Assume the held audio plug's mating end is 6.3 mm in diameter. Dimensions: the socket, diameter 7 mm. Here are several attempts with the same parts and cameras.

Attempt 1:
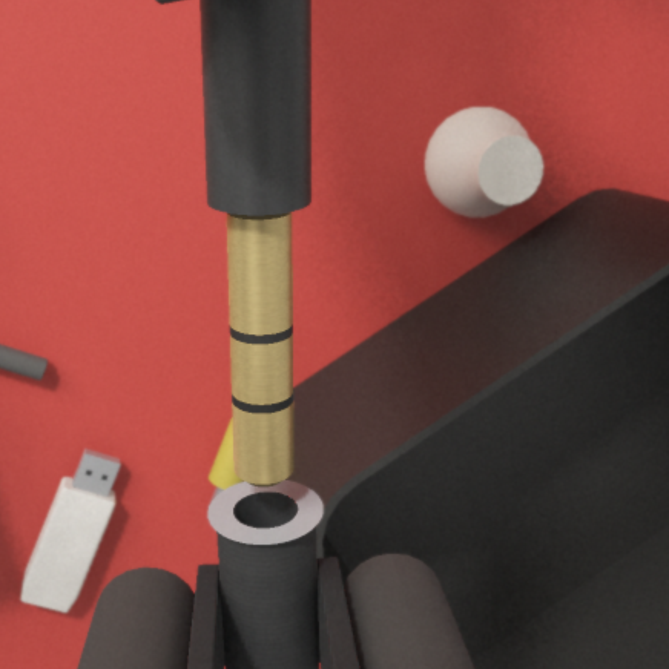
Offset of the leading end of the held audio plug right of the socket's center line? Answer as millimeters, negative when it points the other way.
0.0
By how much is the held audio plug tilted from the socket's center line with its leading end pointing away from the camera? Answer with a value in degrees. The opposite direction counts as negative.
0.8

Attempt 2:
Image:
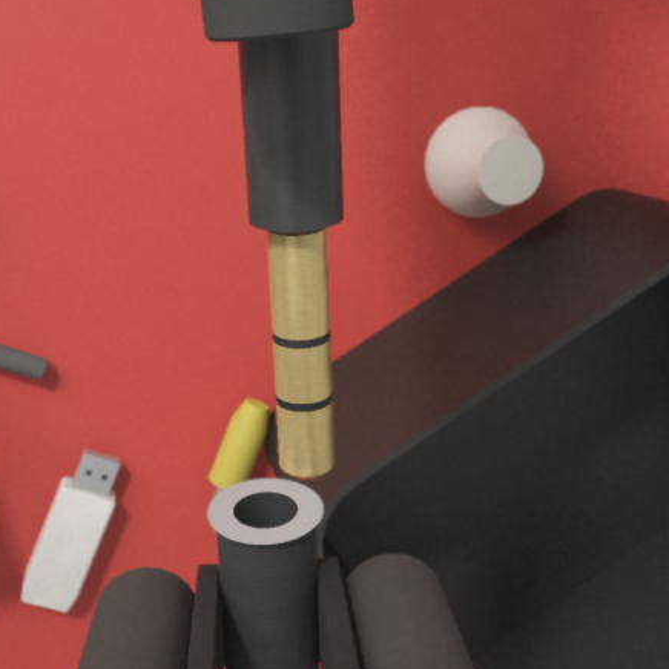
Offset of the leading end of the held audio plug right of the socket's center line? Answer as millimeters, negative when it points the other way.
4.8
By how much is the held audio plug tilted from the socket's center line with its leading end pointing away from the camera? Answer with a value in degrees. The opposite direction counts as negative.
0.6
